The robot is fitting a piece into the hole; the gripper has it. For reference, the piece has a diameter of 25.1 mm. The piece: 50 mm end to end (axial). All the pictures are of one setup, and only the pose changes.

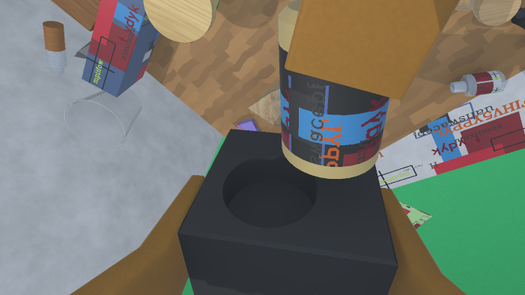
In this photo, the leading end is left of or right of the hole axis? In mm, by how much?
right, 15.3 mm
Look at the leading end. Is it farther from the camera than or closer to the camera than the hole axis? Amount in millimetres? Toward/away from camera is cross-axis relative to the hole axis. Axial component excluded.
farther, 5.2 mm
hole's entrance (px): [270, 186]
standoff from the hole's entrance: 9.8 mm

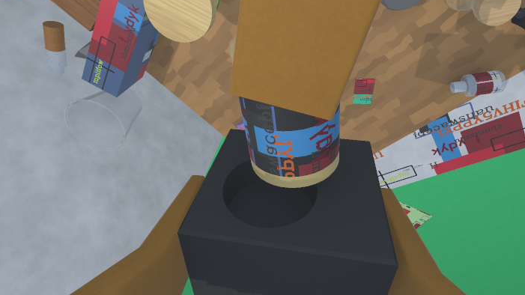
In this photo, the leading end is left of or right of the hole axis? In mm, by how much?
right, 7.0 mm
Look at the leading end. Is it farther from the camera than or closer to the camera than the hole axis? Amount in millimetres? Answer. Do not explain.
farther, 6.9 mm
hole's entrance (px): [270, 186]
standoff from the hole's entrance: 3.4 mm
